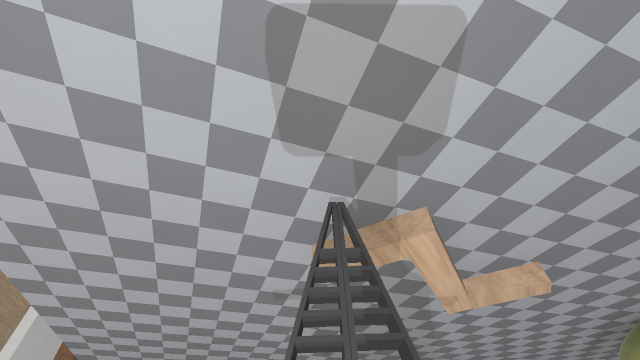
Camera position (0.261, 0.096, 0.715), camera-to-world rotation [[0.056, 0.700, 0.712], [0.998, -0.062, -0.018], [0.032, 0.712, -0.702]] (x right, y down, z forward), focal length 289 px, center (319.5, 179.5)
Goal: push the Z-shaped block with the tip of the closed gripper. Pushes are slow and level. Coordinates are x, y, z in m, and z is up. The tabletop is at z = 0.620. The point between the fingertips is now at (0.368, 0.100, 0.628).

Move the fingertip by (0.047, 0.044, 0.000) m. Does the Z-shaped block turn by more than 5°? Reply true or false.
false

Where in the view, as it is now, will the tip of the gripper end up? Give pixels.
(411, 252)

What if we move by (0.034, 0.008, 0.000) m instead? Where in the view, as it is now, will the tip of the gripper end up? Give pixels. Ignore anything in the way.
(350, 244)
